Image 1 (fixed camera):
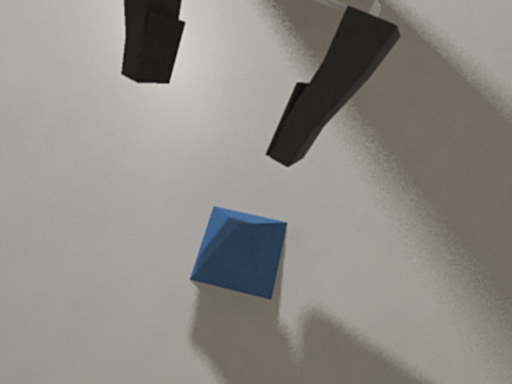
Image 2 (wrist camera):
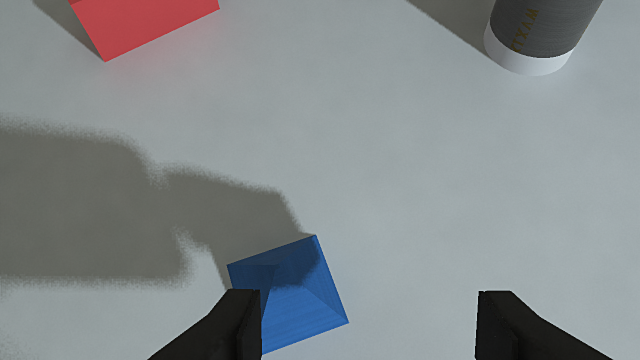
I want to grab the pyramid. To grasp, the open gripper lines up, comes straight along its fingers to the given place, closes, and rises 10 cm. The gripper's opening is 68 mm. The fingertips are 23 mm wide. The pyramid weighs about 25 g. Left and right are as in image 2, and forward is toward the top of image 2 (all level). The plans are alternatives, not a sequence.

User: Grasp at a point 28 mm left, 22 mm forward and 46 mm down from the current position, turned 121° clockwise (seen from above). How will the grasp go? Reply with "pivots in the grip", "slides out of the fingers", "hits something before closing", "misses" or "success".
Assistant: slides out of the fingers

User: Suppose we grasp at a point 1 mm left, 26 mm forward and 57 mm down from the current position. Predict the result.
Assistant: A finger hits the pyramid on the way in.
